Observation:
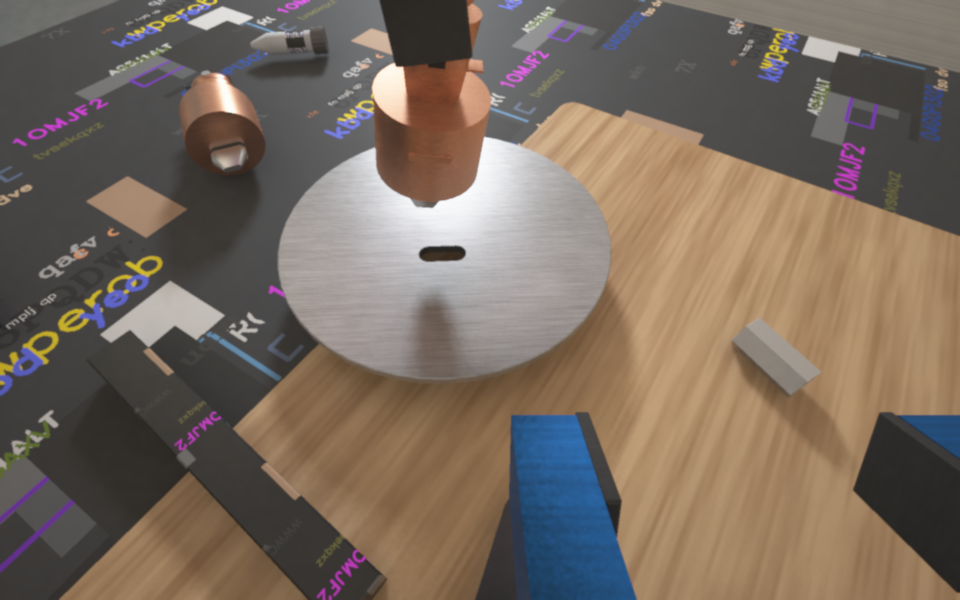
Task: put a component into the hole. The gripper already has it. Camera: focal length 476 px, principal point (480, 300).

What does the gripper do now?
Tilt the component's top 7° left and 5° farther from the camera, pivoting on its bottom. Shift the component 4.9 mm right and 10.7 mm closer to the camera. Then push it straight in.

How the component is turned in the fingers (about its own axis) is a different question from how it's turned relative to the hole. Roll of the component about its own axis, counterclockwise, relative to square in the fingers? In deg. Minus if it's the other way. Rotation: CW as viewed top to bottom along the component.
1

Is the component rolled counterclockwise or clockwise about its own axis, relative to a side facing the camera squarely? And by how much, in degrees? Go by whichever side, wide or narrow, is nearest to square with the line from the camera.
2° counterclockwise

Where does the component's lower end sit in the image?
(424, 205)

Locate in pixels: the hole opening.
(442, 253)

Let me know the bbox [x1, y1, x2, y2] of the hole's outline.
[419, 246, 465, 261]

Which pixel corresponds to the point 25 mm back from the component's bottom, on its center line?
(428, 150)

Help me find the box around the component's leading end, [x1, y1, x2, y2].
[414, 202, 434, 208]

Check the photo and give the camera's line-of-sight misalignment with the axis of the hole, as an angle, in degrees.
42

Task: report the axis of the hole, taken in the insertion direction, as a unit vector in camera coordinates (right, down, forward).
[-0.01, 0.60, 0.80]

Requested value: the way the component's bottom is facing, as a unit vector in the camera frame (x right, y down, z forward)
[-0.15, 0.53, 0.83]

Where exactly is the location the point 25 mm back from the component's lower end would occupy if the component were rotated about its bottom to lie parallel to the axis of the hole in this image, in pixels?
(418, 146)

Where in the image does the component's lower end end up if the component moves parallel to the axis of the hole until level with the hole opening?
(427, 234)
